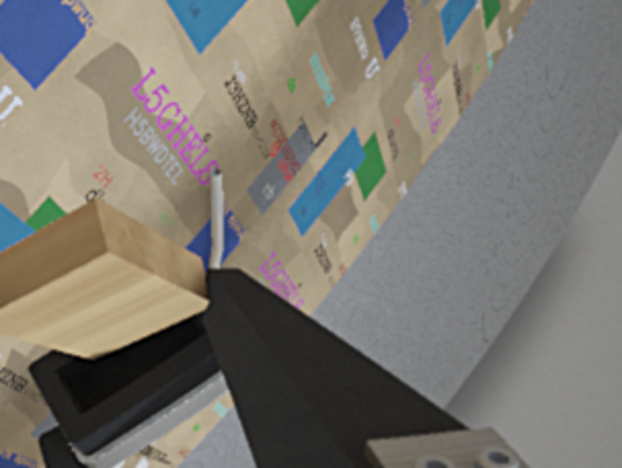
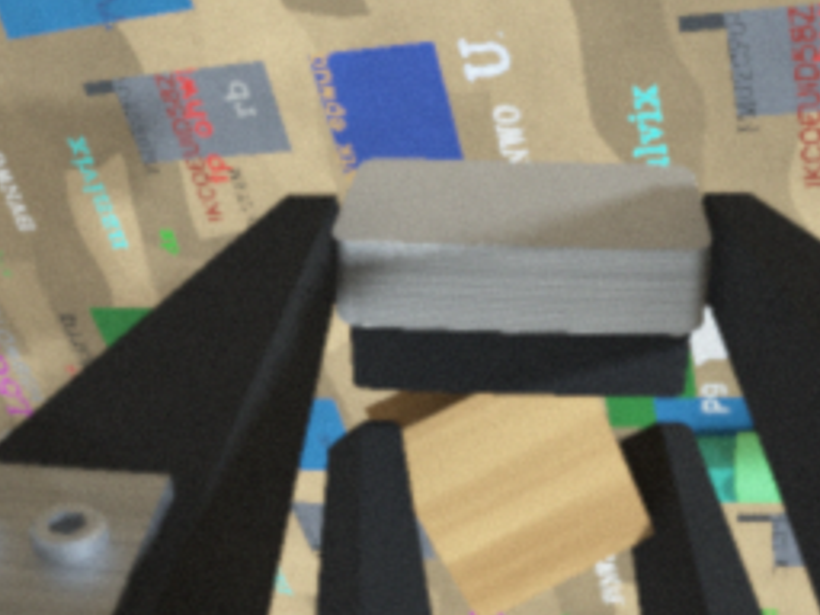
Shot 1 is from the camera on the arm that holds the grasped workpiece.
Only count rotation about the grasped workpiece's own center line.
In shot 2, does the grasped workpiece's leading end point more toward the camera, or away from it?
toward
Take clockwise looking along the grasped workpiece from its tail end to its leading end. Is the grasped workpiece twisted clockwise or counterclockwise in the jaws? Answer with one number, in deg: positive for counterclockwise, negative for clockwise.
14
